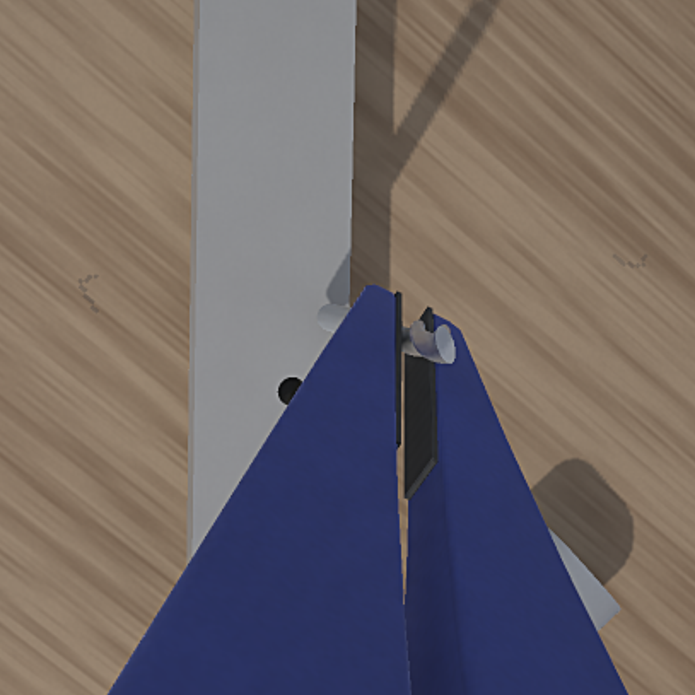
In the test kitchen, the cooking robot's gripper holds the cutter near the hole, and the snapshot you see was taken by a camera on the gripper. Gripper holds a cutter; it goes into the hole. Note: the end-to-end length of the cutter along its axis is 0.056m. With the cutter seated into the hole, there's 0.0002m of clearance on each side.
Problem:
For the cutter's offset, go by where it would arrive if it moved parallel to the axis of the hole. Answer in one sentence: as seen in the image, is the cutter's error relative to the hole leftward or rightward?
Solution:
Its error is rightward.
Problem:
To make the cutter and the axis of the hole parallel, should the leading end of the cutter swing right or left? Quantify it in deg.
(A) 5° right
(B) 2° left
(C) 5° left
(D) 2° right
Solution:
D
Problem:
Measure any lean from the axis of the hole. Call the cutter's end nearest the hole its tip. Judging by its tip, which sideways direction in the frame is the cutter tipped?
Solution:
Left
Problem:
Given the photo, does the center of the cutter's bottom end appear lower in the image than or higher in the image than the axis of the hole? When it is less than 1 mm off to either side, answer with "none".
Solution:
Higher
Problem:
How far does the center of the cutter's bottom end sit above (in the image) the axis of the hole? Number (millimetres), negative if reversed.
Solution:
10
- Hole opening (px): (292, 391)
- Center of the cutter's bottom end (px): (329, 317)
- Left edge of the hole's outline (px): (277, 391)
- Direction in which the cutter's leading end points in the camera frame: [-0.18, -0.08, 0.98]
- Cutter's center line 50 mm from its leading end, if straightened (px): (407, 339)
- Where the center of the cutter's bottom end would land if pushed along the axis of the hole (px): (326, 316)
